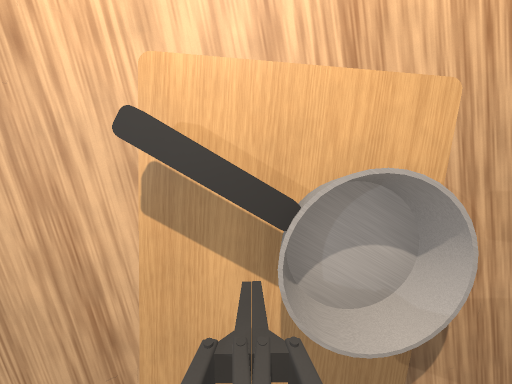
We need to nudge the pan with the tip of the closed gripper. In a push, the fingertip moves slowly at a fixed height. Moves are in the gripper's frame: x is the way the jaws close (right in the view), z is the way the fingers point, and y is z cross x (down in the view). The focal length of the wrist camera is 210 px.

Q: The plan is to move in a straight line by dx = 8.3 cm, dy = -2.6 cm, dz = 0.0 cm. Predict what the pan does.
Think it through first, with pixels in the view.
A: The push goes from (251, 291) to (365, 256).
In the view, it goes mostly right.
The center of mass is at (348, 246). Projected to the push's height, it's at (361, 257).
The push's line passes through the center of mass.
Pushing right, through the center of mass, slides it with almost no turn.
Answer: It slides along with almost no turn.
